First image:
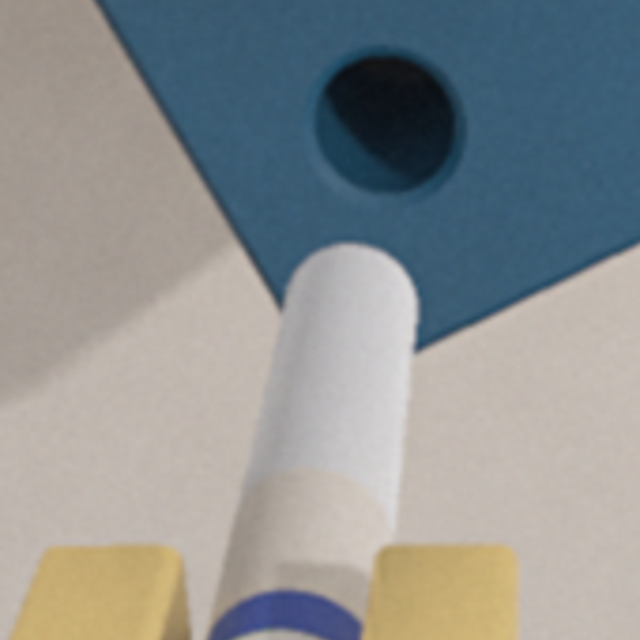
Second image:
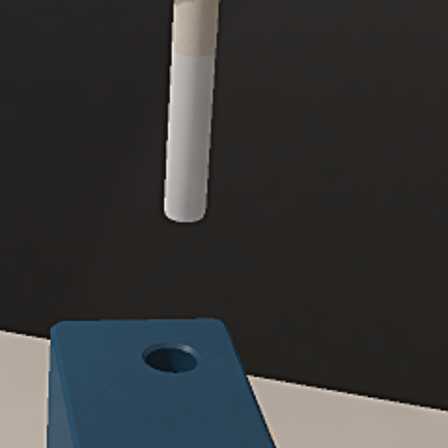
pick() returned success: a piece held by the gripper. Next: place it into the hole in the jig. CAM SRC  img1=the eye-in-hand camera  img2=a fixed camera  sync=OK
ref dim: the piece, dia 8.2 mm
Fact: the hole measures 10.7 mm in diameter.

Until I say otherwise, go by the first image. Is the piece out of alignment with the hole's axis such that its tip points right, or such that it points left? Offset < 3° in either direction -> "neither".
neither
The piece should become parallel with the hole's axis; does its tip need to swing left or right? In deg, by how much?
1° right
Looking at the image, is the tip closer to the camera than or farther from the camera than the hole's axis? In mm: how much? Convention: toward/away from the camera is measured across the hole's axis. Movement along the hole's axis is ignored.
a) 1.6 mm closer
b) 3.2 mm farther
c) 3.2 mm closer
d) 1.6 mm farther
d
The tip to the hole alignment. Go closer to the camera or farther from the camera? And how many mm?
1.6 mm closer
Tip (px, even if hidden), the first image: [352, 301]
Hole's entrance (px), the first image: [384, 128]
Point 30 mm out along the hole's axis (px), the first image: [353, 266]
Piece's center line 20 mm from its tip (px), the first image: [331, 428]
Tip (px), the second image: [184, 214]
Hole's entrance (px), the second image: [171, 357]
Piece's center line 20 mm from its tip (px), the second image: [189, 120]
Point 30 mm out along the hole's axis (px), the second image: [181, 226]
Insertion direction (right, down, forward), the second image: [-0.02, 0.90, 0.44]
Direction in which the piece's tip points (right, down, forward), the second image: [0.00, 0.90, 0.43]
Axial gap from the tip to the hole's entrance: 32.0 mm
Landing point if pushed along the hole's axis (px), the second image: [174, 353]
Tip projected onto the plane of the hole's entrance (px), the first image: [385, 149]
